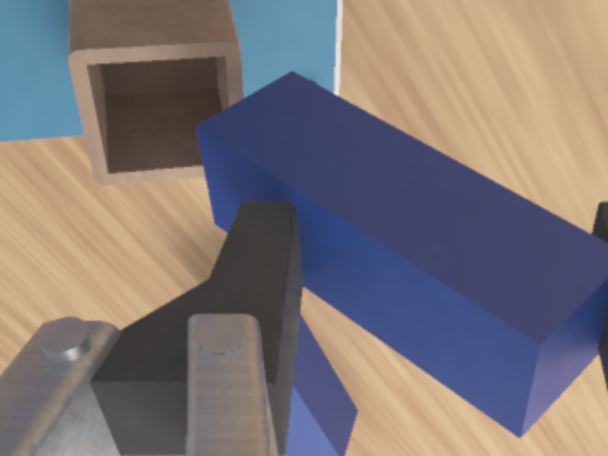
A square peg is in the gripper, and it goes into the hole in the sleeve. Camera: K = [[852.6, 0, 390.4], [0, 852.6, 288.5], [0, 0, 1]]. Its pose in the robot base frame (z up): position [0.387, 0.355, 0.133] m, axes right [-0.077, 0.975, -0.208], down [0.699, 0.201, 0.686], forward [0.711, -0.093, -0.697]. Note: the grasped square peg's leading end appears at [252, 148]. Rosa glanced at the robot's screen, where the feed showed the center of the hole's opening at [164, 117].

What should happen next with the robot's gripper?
Tilt the square peg's back end 34° left, pivoting on its tip. Twist it 4° clockwise, as seen from its back end. Move the square peg 11.1 mm left. Then guide it straight in.
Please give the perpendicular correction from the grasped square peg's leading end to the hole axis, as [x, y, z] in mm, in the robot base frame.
[1.1, -9.9, 4.9]
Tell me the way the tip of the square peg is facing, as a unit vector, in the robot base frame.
[0.03, -0.87, -0.49]
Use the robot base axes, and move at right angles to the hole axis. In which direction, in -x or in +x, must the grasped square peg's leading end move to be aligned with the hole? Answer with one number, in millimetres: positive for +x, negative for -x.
1.1
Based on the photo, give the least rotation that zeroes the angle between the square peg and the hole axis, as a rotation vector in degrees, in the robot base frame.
[34, 2, -1]
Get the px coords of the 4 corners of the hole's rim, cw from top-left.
[86, 64], [225, 56], [232, 163], [108, 174]
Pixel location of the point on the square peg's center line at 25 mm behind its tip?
[390, 234]
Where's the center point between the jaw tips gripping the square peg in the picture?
[445, 241]
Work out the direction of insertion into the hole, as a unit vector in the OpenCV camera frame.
[-0.24, -0.70, 0.67]
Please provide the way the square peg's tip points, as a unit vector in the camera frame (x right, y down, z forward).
[-0.75, -0.49, 0.45]
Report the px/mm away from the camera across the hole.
6.0
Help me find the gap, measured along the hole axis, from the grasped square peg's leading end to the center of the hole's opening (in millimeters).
10.5
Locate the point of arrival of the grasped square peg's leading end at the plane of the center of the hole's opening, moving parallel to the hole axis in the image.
[242, 105]
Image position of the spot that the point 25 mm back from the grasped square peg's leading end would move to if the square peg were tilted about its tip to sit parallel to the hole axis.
[281, 276]
